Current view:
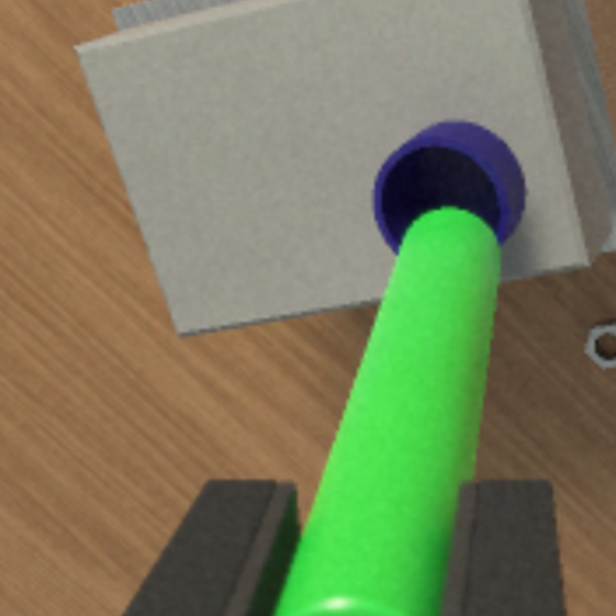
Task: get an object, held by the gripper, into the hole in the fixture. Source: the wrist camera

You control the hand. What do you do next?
Tilt the object's back end 11.6° to the left, pivoting on its tip. Move the object 4.1 mm to the left and 4.7 mm toward the top of the picture. Then push it straight in.
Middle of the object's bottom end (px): (450, 257)
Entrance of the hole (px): (440, 208)
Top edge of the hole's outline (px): (437, 145)
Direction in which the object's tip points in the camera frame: [0.00, -0.47, 0.88]
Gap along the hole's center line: 9.3 mm
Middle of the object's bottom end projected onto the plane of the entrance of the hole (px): (467, 239)
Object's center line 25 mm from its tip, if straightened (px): (399, 312)
